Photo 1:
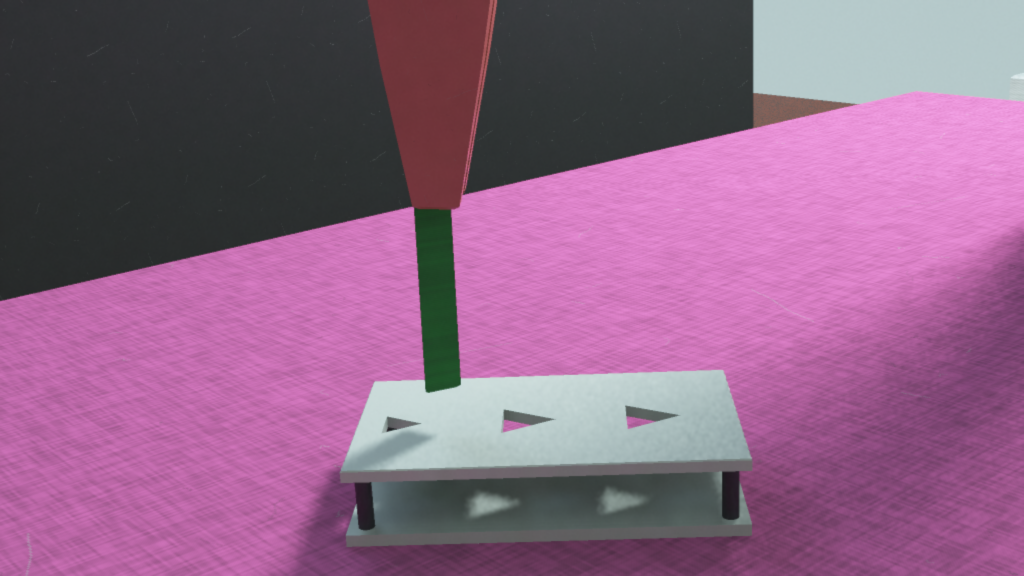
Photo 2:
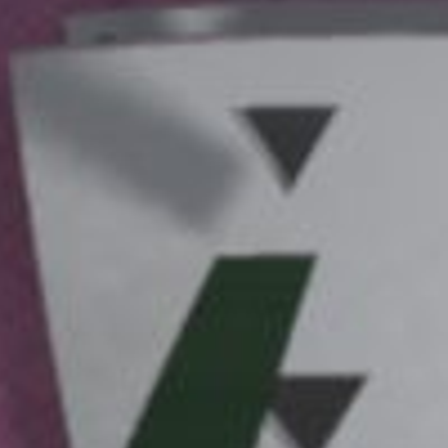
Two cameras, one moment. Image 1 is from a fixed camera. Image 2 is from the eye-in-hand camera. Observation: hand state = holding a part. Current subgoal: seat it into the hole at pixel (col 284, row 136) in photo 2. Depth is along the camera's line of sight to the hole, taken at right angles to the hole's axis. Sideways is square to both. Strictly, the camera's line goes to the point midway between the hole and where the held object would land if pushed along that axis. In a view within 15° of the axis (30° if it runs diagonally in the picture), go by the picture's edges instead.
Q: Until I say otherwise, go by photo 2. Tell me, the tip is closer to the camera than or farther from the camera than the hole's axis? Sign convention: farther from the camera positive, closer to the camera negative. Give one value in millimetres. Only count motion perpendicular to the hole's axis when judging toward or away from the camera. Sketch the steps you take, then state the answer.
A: Photo 2: tip at x=270, y=278, hole at x=284, y=136
Photo 1: tip at x=438, y=387, hole at x=396, y=424
Let g be the gap along the axis, d the offset away from photo 2's camera, and s the offset to the right in photo 2
s ≈ 7.2 mm
In photo 2 it looks 14.9 mm out along the axis: 0.35 g + 0.93 d - 0.06 s = 14.9
In photo 1 it looks 10.1 mm out along the axis: 0.93 g - 0.24 d + 0.29 s = 10.1
Solving: g = 11.7 mm, d = 12.1 mm
Answer: 12.1
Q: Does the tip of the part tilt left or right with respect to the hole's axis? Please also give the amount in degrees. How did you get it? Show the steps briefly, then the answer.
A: Tip at x=270, y=278
30 mm back along its center line: x=223, y=402
If it were straight, that would be at x=209, y=401
The difference has a component of 12.6 px right
At about 10.03 px/mm, that's 12.6 / 10.03 = 1.3 mm
Its back end leans asin(1.3 / 30) = 2° that way, so its tip points left
Answer: 2° left
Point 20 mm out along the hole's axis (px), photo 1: x=392, y=364
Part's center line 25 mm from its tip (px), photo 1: x=434, y=310
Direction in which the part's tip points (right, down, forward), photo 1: [0.04, 0.97, 0.25]
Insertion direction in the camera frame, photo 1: [0.05, 0.95, 0.29]
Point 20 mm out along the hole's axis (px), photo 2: x=247, y=191
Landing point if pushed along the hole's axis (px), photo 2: x=289, y=241
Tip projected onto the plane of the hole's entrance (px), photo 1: x=441, y=423
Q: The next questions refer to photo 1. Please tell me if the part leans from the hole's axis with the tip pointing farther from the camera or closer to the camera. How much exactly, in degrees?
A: 3° closer
